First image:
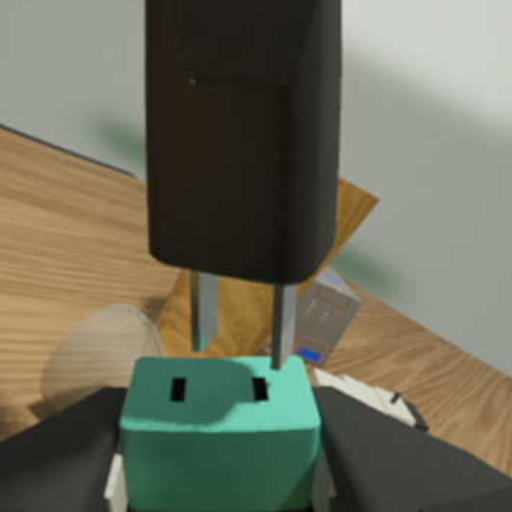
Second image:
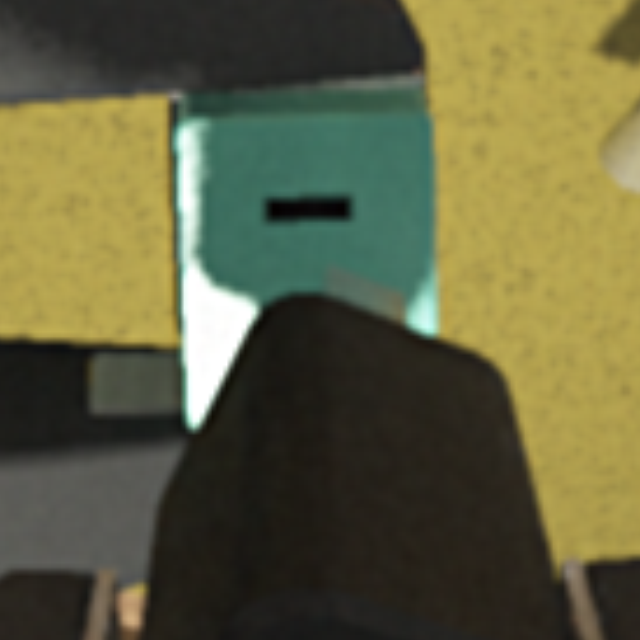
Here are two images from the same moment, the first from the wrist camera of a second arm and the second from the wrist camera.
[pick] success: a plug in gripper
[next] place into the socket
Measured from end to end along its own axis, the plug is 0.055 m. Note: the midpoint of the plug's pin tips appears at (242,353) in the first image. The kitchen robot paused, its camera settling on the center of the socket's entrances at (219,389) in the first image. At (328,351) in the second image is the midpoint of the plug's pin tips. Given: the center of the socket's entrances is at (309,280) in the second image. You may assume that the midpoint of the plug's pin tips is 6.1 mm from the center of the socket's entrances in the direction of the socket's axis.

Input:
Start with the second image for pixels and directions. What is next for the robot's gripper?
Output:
Swing the plug's tail end 2° to the right, pivoting on its tip. Turn it 25° anticlockwise, as seen from its tail end. Move the plug 0.8 mm to the left and 3.6 mm nearer to the camera. Then guide it straight in.
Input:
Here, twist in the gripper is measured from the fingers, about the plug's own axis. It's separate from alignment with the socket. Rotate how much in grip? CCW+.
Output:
+25°
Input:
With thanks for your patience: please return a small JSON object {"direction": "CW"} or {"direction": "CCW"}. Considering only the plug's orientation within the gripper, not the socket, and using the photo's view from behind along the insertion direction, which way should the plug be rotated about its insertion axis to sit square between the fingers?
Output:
{"direction": "CCW"}
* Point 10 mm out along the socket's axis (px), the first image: (219,335)
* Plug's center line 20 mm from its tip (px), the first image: (244,233)
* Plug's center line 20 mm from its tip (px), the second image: (332,476)
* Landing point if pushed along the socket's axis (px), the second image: (324,318)
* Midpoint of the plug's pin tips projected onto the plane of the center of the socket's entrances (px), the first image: (241,385)
